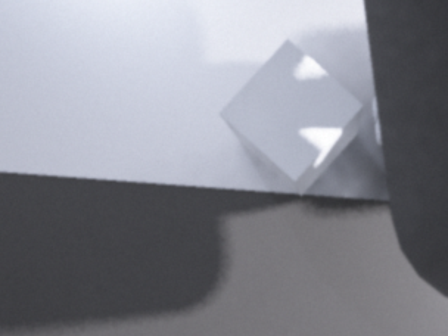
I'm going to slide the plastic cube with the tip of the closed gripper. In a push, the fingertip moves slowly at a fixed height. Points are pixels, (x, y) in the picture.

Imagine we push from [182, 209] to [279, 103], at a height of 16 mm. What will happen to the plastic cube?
It slides, and turns clockwise by about 45° (seen from above).
